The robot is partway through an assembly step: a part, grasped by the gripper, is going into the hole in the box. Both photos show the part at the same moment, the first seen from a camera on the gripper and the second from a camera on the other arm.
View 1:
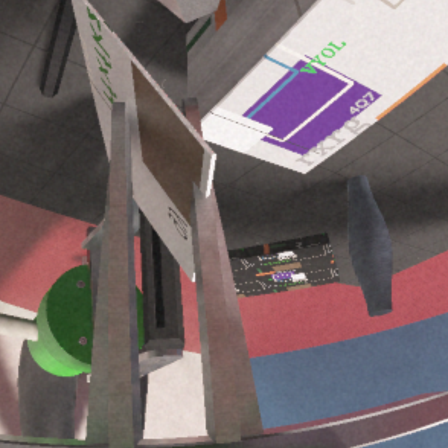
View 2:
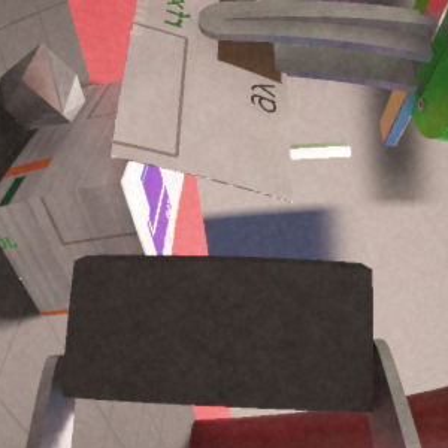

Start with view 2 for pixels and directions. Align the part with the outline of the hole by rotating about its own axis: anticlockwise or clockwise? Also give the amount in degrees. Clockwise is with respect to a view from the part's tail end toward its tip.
clockwise, 30°
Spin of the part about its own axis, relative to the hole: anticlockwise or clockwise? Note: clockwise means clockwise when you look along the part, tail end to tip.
anticlockwise
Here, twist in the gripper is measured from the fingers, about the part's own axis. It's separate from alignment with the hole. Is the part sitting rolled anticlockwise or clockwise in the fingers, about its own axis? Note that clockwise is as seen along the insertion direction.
anticlockwise
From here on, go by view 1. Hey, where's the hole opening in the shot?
(156, 256)
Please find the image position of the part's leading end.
(149, 219)
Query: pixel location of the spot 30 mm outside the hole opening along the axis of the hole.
(153, 231)
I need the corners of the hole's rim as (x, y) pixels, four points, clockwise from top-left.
(149, 191), (156, 190), (164, 326), (156, 327)
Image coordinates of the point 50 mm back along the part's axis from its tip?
(140, 147)
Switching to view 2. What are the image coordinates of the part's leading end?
(208, 179)
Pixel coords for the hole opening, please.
(230, 261)
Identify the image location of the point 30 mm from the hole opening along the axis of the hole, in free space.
(234, 159)
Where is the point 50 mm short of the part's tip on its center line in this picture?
(213, 49)
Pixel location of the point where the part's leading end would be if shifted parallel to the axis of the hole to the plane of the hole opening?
(203, 258)
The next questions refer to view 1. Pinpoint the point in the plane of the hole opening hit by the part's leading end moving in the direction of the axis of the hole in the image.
(152, 239)
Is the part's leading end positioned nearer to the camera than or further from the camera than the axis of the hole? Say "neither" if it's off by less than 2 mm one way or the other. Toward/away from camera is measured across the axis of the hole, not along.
further
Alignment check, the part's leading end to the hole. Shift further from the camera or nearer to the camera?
nearer
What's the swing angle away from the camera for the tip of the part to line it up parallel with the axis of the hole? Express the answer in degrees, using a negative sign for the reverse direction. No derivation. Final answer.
1
